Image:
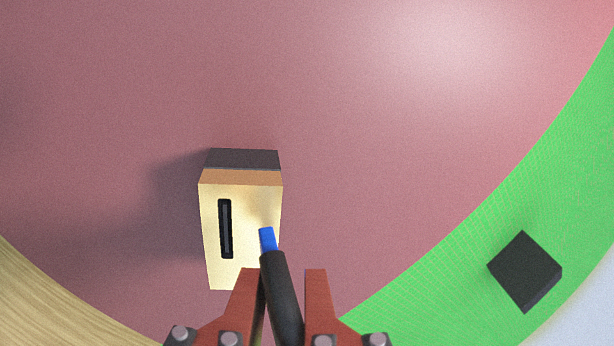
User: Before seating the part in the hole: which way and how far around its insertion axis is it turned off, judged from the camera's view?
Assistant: counterclockwise 6.2°
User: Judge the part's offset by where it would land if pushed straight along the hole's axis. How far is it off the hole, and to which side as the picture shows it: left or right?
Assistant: 18.3 mm to the right
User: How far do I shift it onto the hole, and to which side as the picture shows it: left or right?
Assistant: 18.3 mm to the left
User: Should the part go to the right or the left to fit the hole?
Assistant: It should go to the left.
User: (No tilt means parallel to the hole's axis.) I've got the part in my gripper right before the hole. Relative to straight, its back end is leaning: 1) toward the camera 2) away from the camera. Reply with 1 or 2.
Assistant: 2
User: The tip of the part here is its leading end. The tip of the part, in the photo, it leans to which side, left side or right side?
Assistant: left
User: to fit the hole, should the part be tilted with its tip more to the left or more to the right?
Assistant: right
